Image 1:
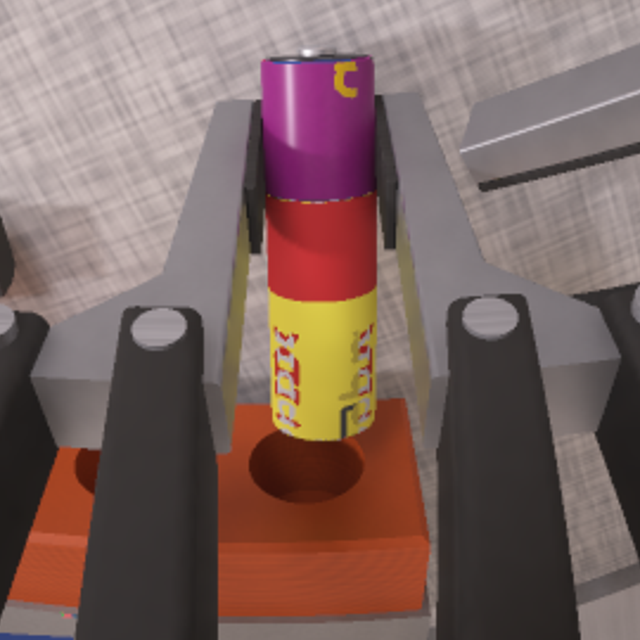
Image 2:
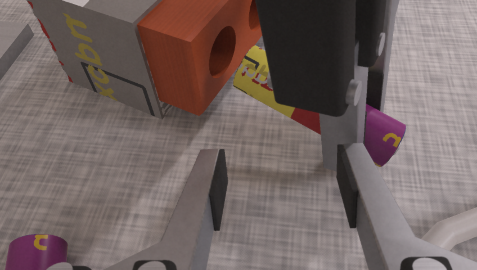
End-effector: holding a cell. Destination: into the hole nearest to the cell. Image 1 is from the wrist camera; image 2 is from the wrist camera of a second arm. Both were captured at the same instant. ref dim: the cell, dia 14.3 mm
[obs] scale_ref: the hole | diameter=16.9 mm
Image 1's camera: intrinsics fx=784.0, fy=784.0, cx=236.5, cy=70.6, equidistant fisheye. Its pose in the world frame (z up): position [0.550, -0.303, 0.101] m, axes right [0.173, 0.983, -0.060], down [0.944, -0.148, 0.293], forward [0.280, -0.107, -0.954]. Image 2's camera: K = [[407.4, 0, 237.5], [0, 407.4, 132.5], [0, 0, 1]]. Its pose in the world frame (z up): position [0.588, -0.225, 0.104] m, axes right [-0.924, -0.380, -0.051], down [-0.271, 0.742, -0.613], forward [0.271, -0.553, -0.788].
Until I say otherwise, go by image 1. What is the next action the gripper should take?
Tilt the cell's tail end 13° toward the camera, pivoting on its leading end. Shift the cell 2.5 mm left. Then guide it straight in.
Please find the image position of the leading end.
[323, 417]
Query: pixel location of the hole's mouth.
[306, 461]
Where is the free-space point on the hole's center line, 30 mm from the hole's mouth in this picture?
[301, 295]
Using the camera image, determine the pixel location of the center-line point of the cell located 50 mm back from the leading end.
[316, 56]
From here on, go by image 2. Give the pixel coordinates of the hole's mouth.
[222, 52]
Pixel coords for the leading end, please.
[244, 66]
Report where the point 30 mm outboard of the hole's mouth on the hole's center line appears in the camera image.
[311, 81]
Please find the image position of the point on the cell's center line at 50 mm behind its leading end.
[393, 146]
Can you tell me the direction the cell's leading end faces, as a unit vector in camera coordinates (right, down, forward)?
[-0.86, -0.49, 0.14]
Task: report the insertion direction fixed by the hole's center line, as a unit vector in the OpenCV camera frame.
[-0.88, -0.35, 0.33]
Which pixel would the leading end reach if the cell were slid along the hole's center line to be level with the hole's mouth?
[219, 57]
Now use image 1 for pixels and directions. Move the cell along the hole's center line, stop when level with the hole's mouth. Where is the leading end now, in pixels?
[324, 460]
